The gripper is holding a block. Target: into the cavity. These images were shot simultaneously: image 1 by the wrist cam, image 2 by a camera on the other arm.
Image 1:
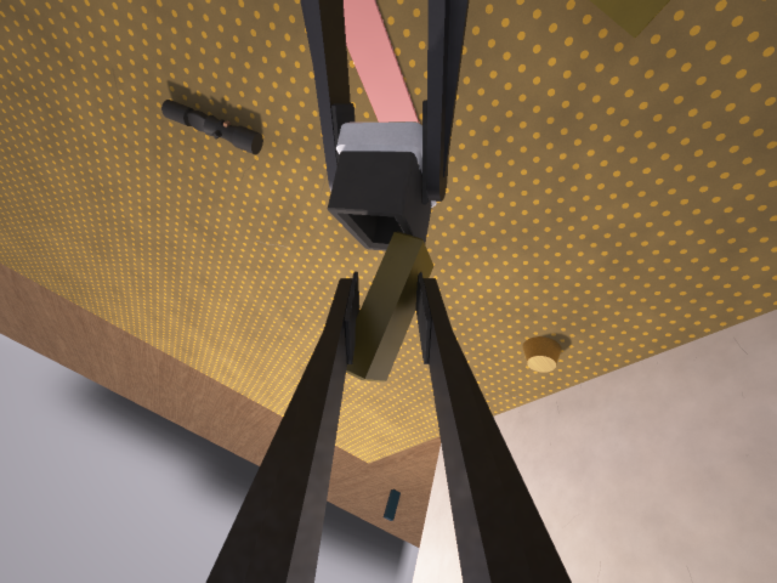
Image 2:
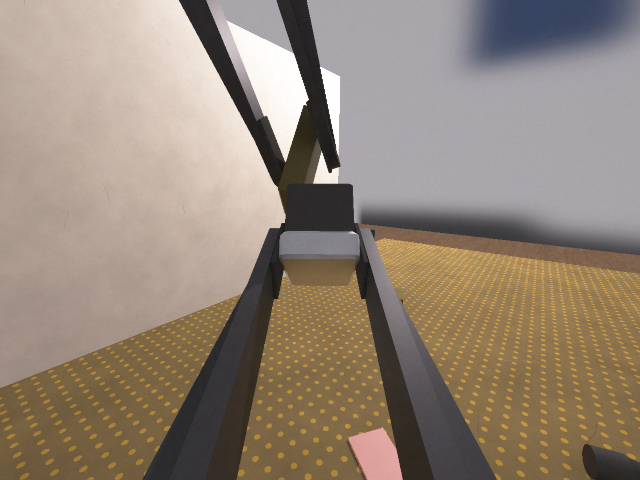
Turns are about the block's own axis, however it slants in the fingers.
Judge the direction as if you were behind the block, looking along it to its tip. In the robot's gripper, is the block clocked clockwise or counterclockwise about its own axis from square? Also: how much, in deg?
16.4° counterclockwise
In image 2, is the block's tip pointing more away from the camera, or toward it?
toward
